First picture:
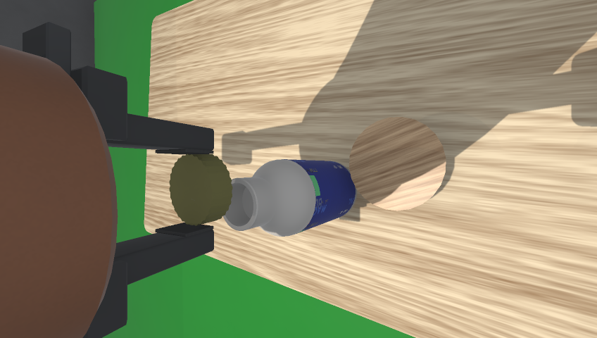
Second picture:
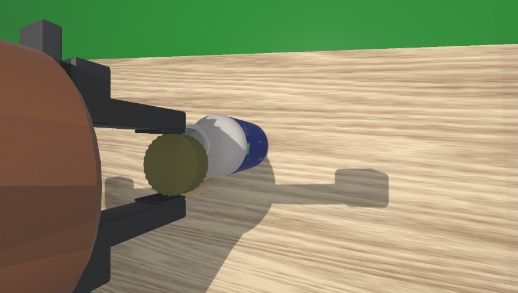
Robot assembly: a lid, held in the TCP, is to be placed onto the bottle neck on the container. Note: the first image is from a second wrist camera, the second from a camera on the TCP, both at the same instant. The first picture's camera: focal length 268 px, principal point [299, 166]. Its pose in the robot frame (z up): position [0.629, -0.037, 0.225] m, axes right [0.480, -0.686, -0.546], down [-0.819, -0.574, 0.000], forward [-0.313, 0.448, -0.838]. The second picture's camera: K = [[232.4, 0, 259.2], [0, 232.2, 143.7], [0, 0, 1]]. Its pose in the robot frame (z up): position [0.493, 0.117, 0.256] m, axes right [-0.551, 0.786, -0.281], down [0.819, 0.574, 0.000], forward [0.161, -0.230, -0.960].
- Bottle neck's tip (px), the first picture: [237, 204]
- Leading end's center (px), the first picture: [209, 187]
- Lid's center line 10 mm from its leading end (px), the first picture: [192, 189]
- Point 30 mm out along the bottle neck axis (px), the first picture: [190, 212]
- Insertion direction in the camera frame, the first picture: [0.55, 0.00, 0.84]
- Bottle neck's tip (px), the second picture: [188, 146]
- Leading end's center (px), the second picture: [182, 163]
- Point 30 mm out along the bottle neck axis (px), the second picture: [158, 146]
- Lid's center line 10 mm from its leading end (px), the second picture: [172, 164]
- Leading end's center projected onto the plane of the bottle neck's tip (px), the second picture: [195, 161]
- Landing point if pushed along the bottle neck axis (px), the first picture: [231, 185]
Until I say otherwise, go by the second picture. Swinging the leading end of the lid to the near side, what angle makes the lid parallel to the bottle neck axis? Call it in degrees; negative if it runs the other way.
+1
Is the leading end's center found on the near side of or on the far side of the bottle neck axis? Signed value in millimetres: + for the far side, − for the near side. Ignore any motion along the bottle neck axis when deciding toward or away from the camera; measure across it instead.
-4.4
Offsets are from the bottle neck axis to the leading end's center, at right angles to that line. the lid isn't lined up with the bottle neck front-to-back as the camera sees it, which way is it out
forward, toward the camera
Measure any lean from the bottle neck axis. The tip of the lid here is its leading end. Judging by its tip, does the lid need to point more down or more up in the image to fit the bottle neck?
up
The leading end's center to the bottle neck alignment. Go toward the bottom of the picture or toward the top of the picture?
Up
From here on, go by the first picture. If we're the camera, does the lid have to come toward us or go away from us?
toward us
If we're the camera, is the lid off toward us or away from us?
away from us
